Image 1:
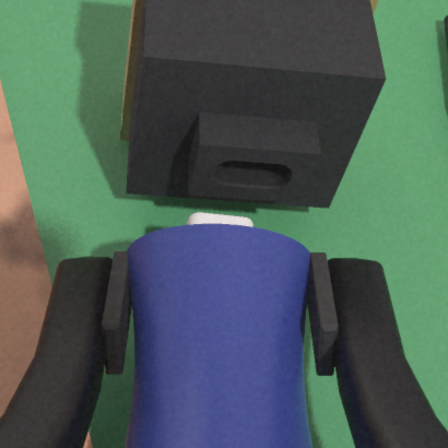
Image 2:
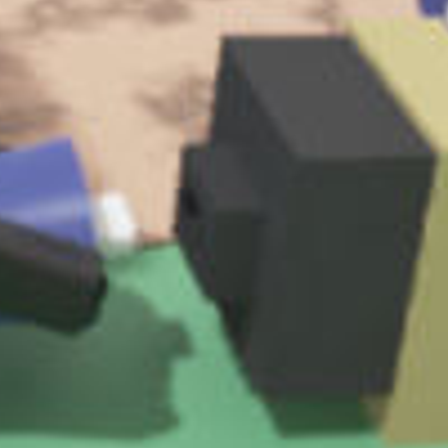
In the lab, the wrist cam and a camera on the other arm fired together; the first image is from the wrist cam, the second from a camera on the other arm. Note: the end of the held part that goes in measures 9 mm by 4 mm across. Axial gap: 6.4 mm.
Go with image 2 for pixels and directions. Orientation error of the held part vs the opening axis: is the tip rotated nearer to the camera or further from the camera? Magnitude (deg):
Nearer, 4°
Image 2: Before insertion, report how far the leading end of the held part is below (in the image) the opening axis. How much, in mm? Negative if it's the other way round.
0
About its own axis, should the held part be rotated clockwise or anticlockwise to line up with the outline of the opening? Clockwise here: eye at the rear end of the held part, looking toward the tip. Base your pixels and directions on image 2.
Anticlockwise
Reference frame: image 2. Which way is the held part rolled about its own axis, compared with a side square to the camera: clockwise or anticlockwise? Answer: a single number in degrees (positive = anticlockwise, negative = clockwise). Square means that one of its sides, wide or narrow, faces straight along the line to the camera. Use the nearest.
-34
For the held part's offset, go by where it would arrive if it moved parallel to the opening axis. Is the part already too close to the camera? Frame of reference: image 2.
No
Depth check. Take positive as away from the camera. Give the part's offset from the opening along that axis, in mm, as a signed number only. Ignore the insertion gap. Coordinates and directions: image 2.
+5
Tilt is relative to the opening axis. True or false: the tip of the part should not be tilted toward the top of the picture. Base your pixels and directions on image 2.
True
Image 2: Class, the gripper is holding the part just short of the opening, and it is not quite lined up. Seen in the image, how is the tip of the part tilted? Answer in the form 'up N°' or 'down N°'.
up 6°
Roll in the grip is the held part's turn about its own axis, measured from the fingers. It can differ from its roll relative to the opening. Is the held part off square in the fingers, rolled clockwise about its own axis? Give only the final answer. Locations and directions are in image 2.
Yes
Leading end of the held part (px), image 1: (219, 221)
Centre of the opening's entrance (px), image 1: (252, 175)
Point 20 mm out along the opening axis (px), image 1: (260, 303)
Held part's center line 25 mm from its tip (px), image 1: (219, 407)
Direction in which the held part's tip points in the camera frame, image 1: [0.01, -0.84, 0.55]
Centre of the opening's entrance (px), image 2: (192, 222)
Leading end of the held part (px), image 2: (127, 224)
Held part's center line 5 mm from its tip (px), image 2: (85, 229)
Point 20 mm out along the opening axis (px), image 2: (20, 226)
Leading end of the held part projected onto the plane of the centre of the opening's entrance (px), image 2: (181, 222)
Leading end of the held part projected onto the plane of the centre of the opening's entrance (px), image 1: (218, 183)
